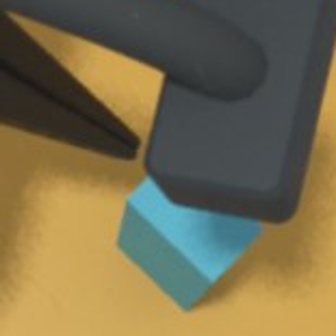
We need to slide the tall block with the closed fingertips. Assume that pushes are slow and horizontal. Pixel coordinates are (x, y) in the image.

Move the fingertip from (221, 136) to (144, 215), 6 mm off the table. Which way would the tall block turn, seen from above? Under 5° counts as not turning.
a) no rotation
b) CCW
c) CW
b
